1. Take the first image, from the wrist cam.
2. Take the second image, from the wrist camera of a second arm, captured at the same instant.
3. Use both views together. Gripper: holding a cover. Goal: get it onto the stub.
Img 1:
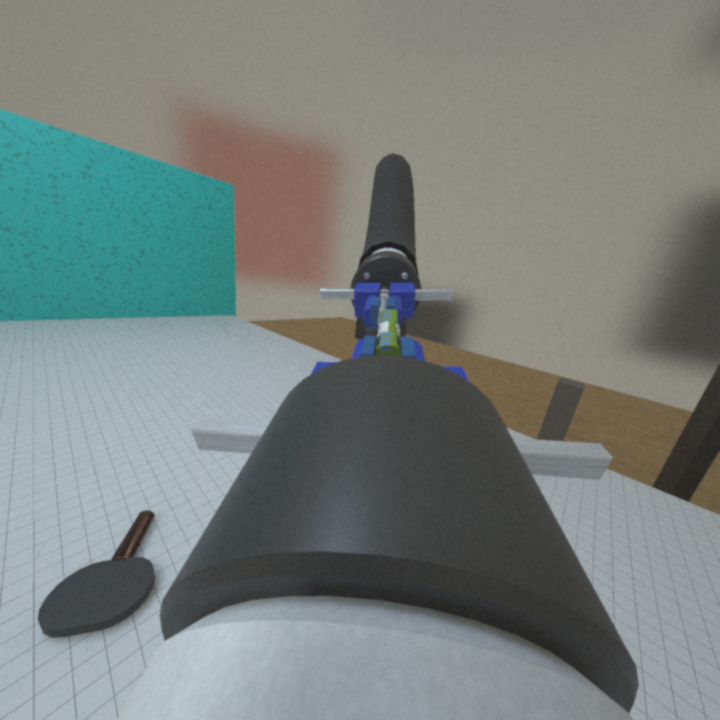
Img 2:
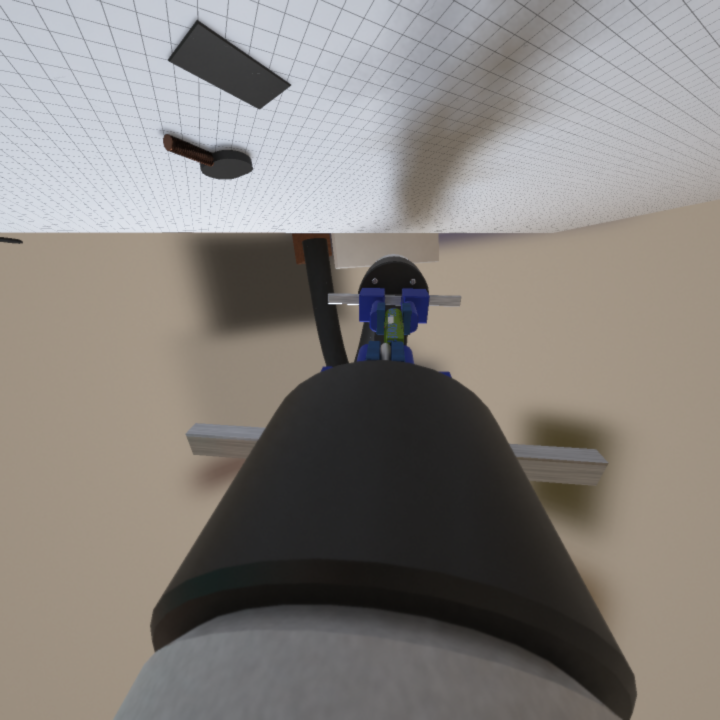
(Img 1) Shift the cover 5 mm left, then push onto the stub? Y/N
Yes. It's already straight, so go ahead.
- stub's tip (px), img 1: (382, 319)
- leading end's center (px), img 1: (389, 320)
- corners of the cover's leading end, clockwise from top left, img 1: (382, 309), (397, 309), (396, 332), (381, 331)
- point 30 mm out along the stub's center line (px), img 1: (380, 336)
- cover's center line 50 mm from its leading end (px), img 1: (388, 353)
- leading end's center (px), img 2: (394, 351)
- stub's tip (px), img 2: (385, 352)
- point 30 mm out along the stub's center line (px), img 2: (386, 333)
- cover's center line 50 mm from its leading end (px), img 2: (393, 322)
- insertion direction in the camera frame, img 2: [-0.10, 0.44, -0.89]
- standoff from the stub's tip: 1 mm
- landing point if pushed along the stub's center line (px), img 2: (394, 352)
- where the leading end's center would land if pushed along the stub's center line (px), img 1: (389, 320)
